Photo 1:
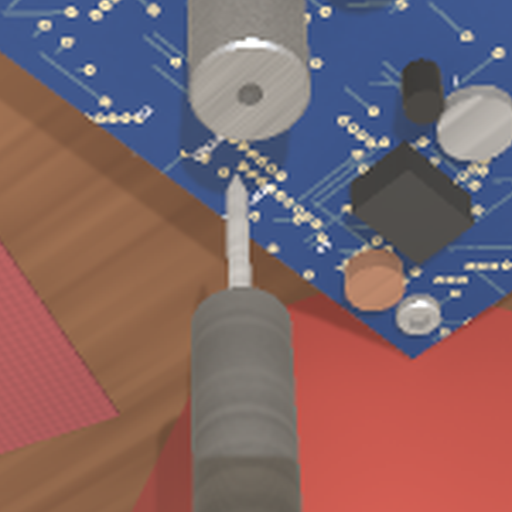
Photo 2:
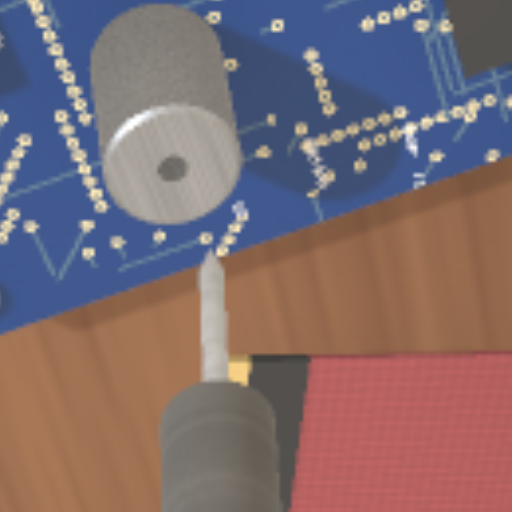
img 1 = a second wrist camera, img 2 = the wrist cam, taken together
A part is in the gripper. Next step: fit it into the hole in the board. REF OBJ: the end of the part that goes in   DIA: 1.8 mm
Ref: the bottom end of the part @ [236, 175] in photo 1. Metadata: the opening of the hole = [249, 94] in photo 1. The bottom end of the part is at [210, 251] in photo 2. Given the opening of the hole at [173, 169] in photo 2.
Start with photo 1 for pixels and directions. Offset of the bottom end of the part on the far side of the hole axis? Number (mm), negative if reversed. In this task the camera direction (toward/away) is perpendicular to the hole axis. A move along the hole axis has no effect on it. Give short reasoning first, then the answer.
Photo 1: tip at [236, 175], hole at [249, 94]
Photo 2: tip at [210, 251], hole at [173, 169]
Let g be the gap along the axis, d the offset away from photo 1's camera, and s the offset to the right in photo 1
s ≈ -1.5 mm
In photo 1 it looks 6.6 mm out along the axis: 0.62 g + 0.79 d + 0.01 s = 6.6
In photo 2 it looks 1.8 mm across the axis (right is positive): 0.85 d + 0.53 s = 1.8
Solving: g = 6.8 mm, d = 3.1 mm
Answer: 3.1
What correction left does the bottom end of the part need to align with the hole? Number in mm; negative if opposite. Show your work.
Tip at [236, 175], hole at [249, 94]
Gap along the axis ≈ 6.9 mm
Pushed straight in, it lands at [234, 124]
Its miss has a component of 16.8 px left
Scale that way ≈ 11.33 px/mm
Offset = 16.8 / 11.33 = 1.5 mm
Answer: -1.5
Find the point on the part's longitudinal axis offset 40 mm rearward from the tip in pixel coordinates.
[246, 496]
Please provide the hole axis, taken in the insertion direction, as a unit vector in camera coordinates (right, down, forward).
[-0.01, -0.83, 0.56]
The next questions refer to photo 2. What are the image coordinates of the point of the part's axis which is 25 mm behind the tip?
[219, 468]
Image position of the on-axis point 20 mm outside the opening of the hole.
[200, 337]
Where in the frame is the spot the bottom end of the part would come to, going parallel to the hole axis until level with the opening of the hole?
[200, 195]
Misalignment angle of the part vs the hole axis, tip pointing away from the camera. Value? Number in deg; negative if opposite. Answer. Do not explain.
3
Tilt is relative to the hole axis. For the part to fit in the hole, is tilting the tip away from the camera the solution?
No
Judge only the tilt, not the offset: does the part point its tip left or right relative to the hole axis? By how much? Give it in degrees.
Right, 4 degrees
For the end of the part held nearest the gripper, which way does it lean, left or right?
left
